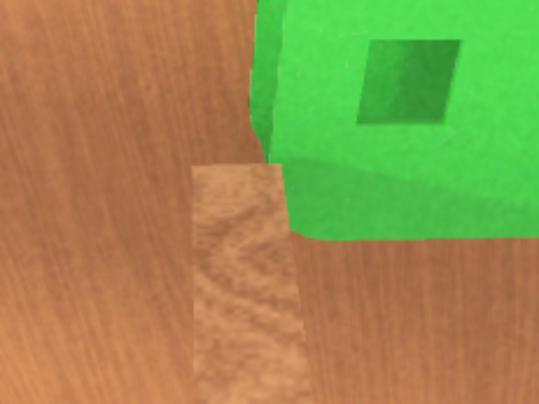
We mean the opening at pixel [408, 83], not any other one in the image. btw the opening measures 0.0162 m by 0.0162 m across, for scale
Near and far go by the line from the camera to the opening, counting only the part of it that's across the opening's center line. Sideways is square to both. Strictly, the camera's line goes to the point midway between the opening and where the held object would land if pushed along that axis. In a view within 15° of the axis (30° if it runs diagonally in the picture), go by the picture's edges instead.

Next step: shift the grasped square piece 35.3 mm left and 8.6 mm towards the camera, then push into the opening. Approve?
Not yet. That move goes the wrong way. Tilt the grasped square piece's rear end 4 degrees right, pivoting on its tip. Roll it 4 degrees clockwise, as seen from its rear end. Shift the grasped square piece 35.3 mm right and 8.6 mm towards the camera. Then guide it straight in.
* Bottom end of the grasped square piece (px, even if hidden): (235, 198)
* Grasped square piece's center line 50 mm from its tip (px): (249, 390)
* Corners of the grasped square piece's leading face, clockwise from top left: (196, 167), (275, 165), (272, 228), (198, 230)
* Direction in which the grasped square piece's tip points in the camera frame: [0.01, -0.67, 0.75]
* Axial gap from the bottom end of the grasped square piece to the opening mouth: 2.8 mm
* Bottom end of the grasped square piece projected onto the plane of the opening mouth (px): (234, 190)
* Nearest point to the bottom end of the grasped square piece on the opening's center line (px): (412, 91)
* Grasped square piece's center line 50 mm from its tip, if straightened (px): (272, 391)
